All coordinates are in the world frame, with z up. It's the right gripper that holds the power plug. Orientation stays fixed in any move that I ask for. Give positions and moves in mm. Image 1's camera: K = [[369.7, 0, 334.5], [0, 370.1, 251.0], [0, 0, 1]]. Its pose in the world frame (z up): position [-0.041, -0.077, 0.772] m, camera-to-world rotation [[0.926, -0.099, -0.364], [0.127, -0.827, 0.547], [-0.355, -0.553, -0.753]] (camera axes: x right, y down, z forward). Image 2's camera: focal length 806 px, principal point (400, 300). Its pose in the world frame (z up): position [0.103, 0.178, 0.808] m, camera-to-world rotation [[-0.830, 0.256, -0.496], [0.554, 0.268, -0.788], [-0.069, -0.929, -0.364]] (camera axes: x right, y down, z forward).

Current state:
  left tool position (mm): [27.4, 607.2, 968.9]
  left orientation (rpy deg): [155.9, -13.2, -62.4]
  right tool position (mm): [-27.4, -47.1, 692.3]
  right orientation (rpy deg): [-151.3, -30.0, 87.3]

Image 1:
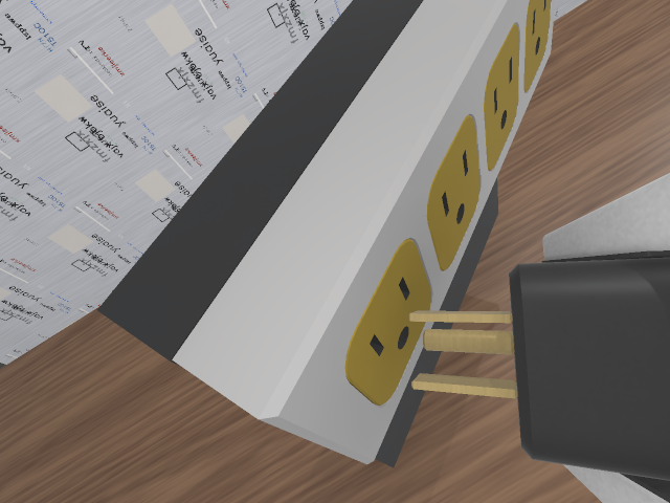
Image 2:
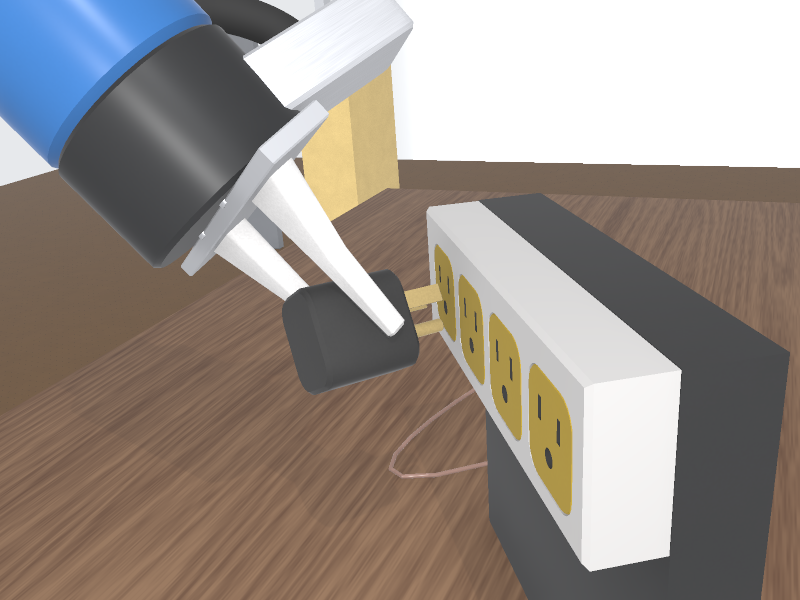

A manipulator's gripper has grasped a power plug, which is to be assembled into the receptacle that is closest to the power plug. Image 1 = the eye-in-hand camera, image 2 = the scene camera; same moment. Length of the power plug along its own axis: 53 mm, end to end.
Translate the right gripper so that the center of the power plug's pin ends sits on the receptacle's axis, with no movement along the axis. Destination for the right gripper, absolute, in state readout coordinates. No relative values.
[-27.4, -47.2, 698.4]
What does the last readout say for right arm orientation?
[-151.3, -30.0, 87.3]
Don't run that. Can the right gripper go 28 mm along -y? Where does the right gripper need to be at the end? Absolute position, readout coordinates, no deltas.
[-27.4, -75.1, 692.3]
